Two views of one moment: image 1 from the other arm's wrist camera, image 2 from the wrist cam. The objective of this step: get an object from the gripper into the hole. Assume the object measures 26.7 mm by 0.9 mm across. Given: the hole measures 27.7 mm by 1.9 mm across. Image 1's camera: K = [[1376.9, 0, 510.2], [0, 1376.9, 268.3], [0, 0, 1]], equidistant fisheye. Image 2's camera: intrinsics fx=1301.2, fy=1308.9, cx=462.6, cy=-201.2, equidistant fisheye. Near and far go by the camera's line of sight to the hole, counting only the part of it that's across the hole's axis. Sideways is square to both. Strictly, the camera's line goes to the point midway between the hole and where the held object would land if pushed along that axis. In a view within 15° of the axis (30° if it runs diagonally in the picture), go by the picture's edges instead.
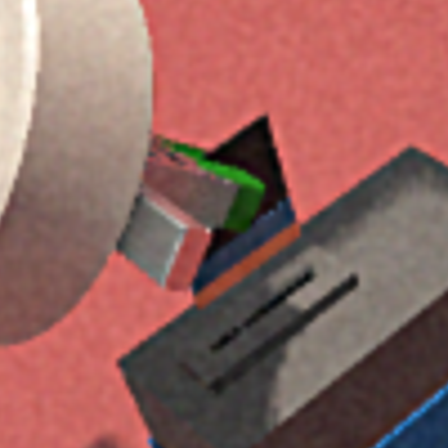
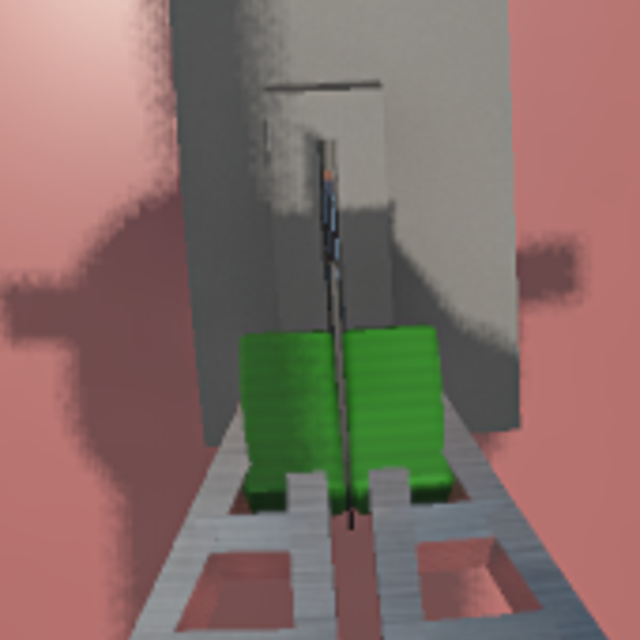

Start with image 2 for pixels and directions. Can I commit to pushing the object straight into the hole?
Yes. It's lined up and straight, so push it straight in.

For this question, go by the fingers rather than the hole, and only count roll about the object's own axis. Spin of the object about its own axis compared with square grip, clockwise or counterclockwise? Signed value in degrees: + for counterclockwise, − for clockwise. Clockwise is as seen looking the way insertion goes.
0
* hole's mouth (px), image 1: [263, 311]
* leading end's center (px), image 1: [250, 270]
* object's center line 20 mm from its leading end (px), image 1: [226, 196]
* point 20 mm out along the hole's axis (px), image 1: [240, 241]
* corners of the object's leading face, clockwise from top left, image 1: [198, 306], [297, 233], [300, 235], [201, 308]
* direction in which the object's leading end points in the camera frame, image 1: [0.10, 0.71, 0.70]
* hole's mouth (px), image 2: [332, 251]
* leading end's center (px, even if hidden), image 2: [334, 284]
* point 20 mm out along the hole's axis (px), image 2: [336, 310]
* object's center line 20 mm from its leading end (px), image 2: [338, 353]
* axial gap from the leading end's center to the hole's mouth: 0.0118 m
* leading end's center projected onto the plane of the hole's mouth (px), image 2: [332, 251]
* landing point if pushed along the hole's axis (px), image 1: [263, 311]
